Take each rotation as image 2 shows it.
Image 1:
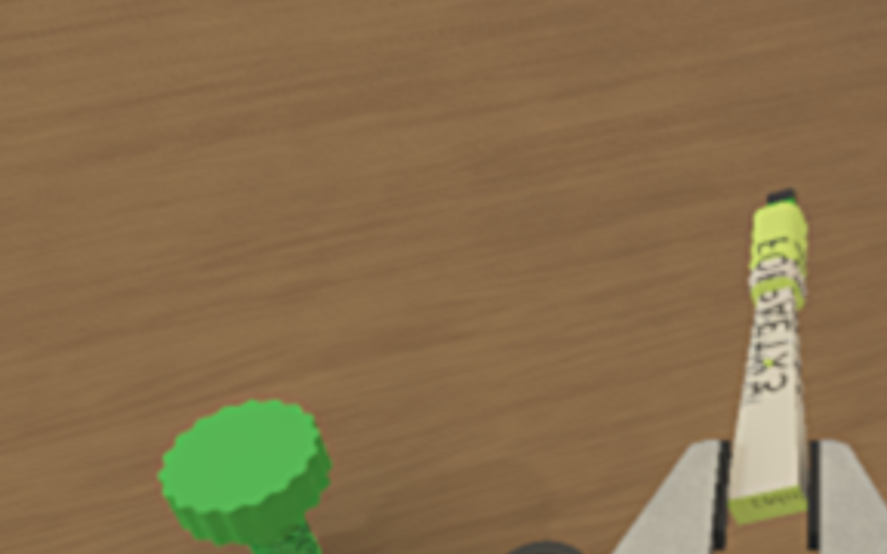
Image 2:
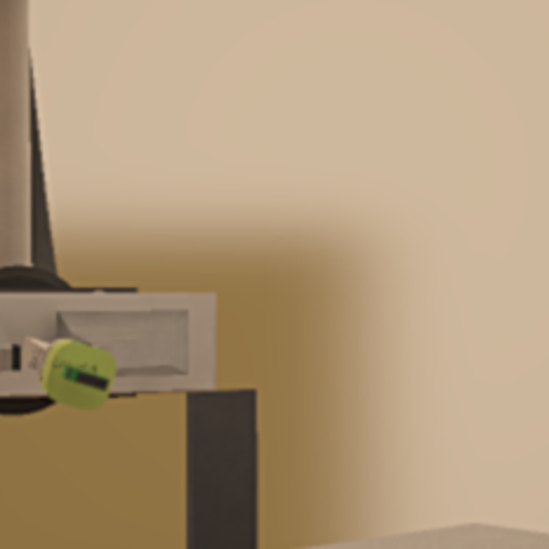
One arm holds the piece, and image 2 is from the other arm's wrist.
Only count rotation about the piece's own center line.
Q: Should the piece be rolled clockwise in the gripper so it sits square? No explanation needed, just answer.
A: no
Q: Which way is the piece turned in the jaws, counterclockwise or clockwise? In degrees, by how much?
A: clockwise, 18°
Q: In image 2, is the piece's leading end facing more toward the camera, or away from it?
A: toward
